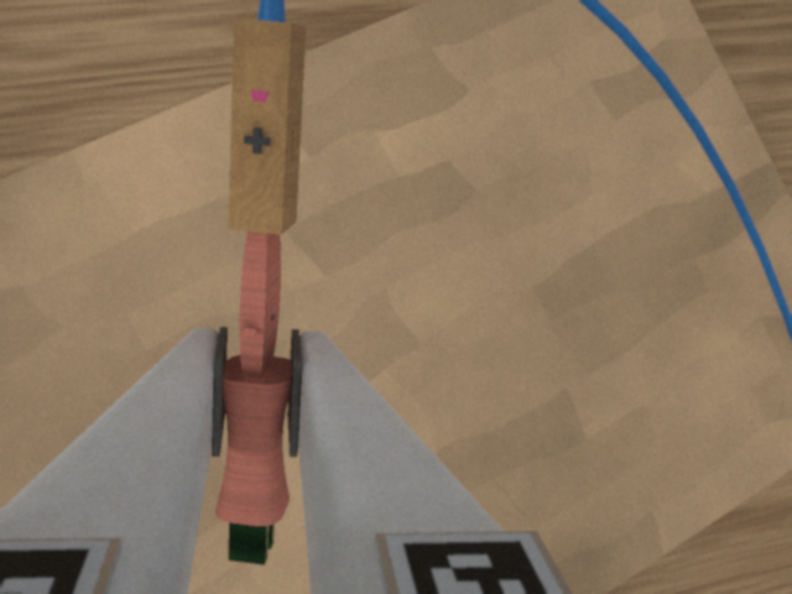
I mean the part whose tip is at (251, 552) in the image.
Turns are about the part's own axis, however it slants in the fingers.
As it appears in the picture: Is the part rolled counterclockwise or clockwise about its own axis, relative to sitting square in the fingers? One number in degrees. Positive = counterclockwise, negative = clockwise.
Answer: -13.6
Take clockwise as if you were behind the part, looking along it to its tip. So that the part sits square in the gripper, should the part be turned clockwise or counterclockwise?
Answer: Counterclockwise
